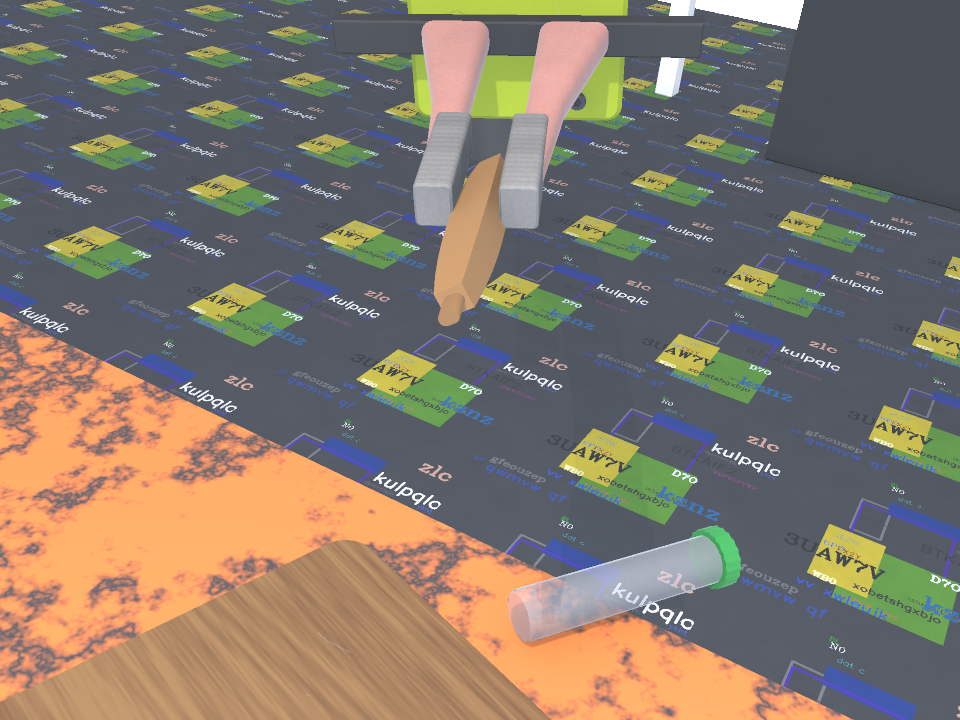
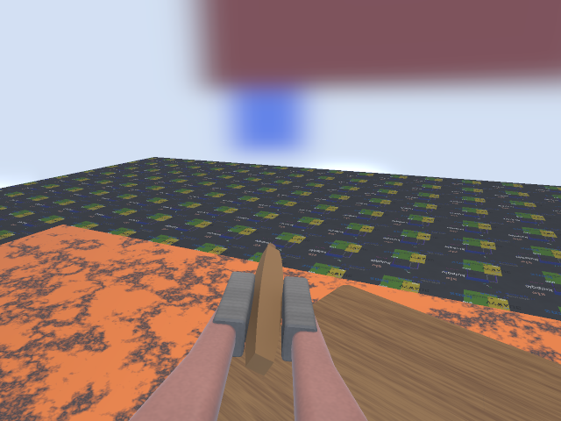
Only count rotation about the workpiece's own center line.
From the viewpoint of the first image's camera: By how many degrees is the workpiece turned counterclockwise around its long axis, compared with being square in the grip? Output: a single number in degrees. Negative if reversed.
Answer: 25

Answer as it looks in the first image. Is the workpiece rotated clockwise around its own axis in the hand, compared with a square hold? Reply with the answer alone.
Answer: no

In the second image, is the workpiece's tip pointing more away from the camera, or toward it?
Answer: away

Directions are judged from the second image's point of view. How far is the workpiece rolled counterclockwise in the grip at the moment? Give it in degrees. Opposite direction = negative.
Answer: -25

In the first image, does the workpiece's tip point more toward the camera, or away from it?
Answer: toward
